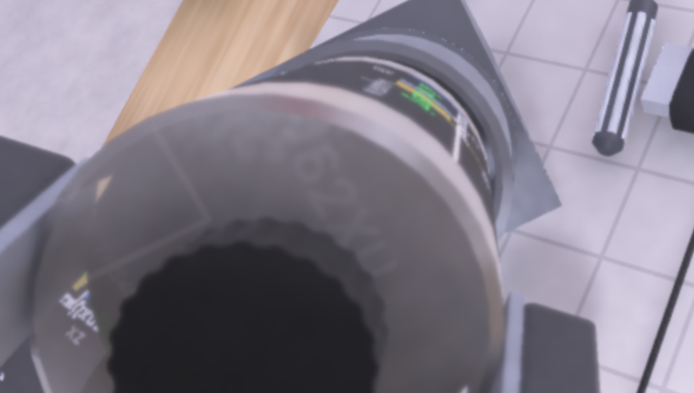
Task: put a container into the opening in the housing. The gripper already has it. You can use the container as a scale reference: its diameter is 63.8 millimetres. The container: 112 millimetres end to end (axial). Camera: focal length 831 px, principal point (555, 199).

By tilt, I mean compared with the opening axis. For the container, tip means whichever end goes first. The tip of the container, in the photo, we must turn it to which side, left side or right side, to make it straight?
right

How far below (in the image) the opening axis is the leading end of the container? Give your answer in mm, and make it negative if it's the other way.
-1.8

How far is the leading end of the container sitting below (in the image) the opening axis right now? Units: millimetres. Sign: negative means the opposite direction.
-1.8

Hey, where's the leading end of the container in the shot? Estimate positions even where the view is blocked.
(363, 184)

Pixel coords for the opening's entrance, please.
(372, 182)

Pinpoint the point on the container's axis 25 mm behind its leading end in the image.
(349, 206)

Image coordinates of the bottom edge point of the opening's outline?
(378, 298)

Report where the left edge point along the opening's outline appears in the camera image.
(247, 183)

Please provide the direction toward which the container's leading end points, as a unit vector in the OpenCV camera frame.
[-0.10, -0.21, 0.97]

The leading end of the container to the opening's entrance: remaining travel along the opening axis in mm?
Can't tell exactly from nearly end-on: about 8 to 31 mm. A side view would help.

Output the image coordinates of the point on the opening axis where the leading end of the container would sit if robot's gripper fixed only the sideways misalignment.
(365, 191)

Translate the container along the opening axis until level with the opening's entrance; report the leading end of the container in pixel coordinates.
(370, 175)
